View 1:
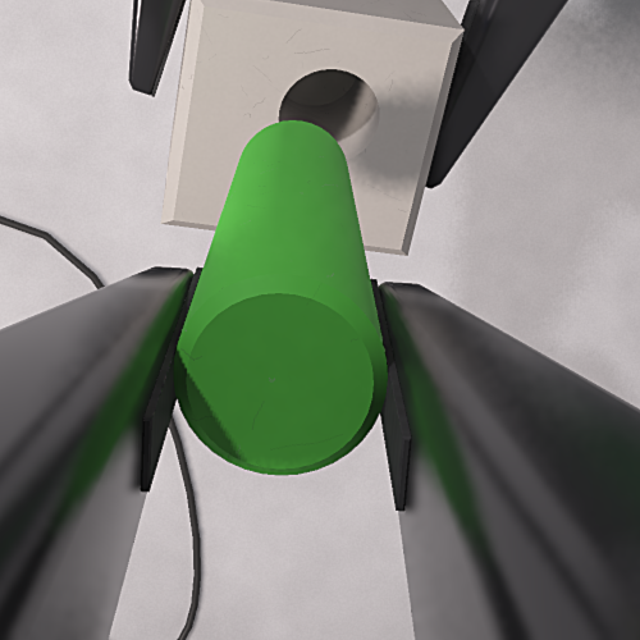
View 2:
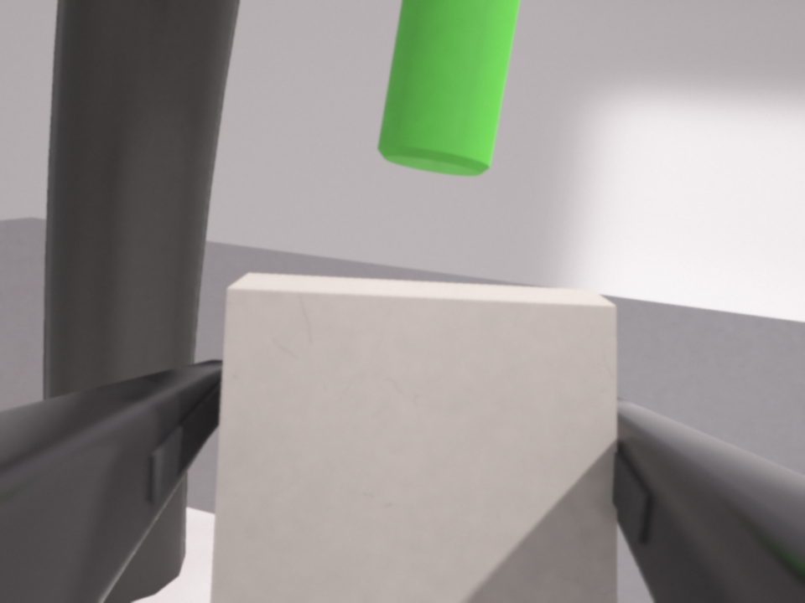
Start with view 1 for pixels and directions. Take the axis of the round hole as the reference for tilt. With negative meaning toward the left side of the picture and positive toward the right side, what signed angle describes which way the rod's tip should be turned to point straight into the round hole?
-1.7°
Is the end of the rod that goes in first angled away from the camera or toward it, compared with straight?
away
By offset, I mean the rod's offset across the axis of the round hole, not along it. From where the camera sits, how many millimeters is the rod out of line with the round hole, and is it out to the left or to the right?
8.3 mm, to the left
